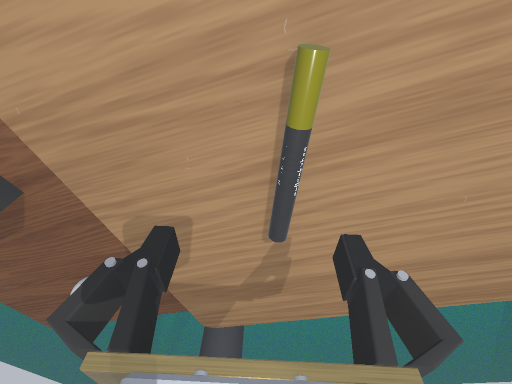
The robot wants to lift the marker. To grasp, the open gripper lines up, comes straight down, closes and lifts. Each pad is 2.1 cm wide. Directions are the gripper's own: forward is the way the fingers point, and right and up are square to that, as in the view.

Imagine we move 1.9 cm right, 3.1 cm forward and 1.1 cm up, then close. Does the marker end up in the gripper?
No.

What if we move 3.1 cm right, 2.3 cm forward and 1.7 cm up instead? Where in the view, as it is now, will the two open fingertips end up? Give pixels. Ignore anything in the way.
(233, 193) and (385, 200)

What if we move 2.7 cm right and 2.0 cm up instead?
(221, 217) and (395, 224)

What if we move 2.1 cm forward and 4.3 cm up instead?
(175, 156) and (346, 163)

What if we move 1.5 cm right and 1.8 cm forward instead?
(209, 217) and (353, 224)

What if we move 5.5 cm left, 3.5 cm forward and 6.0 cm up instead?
(75, 110) and (245, 117)

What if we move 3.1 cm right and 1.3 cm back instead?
(227, 260) and (399, 268)

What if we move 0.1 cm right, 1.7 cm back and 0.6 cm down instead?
(172, 271) and (342, 279)
